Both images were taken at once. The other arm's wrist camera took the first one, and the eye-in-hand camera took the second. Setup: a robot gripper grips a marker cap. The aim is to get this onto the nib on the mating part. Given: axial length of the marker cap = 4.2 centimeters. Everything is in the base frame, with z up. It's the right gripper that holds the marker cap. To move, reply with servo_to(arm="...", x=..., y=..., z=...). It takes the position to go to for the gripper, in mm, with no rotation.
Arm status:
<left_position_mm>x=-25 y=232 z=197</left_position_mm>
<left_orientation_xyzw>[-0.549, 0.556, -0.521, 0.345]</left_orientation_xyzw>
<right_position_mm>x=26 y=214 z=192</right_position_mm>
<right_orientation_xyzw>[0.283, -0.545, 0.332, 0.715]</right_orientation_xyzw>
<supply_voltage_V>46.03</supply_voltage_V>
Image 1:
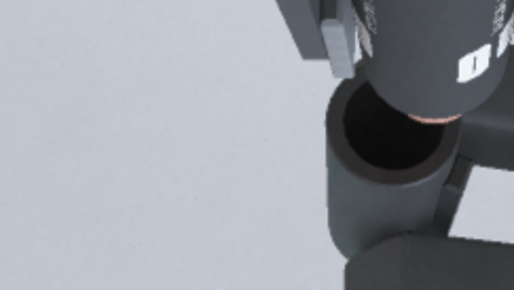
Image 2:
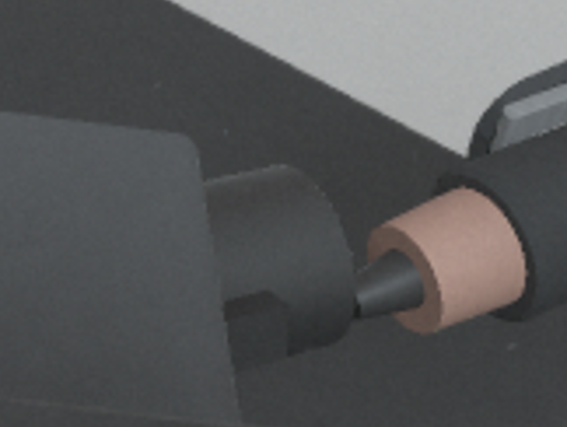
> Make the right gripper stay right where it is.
servo_to(arm="right", x=26, y=214, z=192)
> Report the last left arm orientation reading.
[-0.549, 0.556, -0.521, 0.345]
